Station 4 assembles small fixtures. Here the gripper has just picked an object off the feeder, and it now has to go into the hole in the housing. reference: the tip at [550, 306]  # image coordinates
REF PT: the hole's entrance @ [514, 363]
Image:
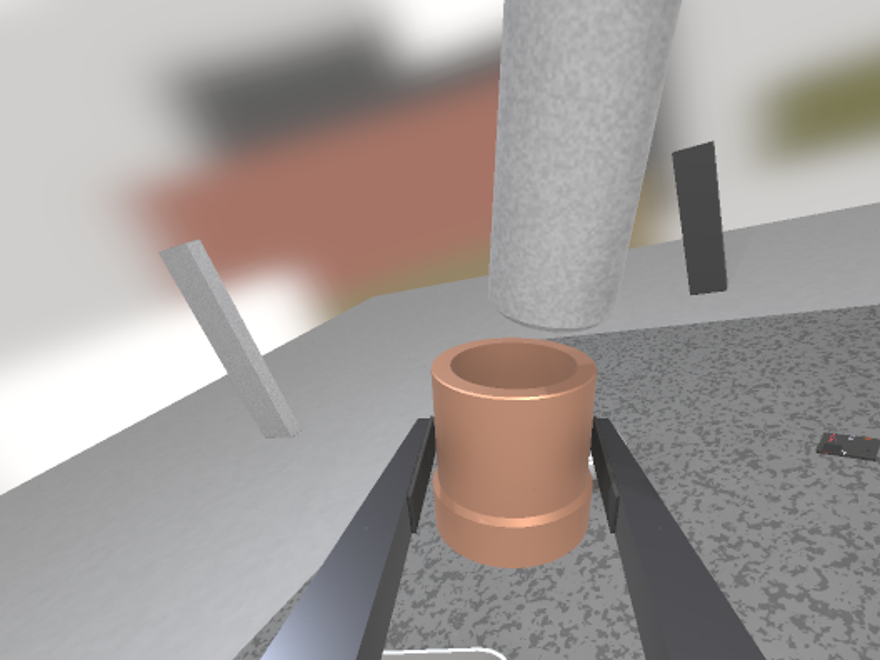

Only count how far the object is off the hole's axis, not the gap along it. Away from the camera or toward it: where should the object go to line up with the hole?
Away from it
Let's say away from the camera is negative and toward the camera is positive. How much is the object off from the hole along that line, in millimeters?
+3.7 mm
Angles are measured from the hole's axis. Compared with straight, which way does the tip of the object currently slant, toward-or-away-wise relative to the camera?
Away from the camera
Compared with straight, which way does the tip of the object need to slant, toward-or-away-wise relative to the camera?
Toward the camera
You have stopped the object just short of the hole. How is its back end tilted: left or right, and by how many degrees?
Right, 4°
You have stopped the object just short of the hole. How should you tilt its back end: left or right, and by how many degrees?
Left, 4°
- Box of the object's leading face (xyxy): [496, 285, 604, 332]
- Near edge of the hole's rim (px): [511, 389]
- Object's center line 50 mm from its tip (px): [585, 40]
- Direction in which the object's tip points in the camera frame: [-0.08, 0.81, 0.58]
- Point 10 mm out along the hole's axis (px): [514, 324]
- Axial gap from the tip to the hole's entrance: 15.6 mm
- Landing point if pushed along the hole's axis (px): [547, 369]
